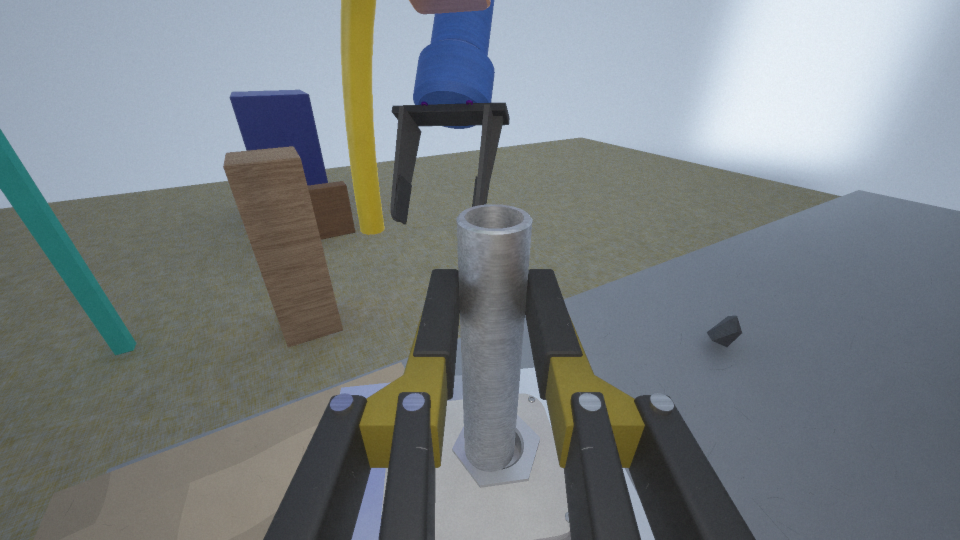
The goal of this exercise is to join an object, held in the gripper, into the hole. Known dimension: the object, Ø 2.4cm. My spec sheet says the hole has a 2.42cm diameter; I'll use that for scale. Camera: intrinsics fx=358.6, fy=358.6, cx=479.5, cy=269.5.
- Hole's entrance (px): (496, 443)
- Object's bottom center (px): (489, 447)
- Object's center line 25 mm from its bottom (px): (490, 412)
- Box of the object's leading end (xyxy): [464, 425, 514, 471]
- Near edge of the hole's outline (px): (496, 467)
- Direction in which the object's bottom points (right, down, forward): [0.00, 0.86, 0.50]
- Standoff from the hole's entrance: 0.1 mm
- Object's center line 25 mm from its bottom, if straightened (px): (490, 412)
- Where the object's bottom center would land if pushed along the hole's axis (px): (489, 447)
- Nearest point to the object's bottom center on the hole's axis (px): (496, 442)
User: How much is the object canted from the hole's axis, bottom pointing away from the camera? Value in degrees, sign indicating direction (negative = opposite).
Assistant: 0
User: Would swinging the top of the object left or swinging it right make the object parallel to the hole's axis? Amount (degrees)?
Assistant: 0°
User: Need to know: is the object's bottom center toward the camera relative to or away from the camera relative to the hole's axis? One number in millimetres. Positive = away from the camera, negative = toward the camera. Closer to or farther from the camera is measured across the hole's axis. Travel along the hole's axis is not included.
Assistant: -2.6
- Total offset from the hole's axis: 4.4 mm
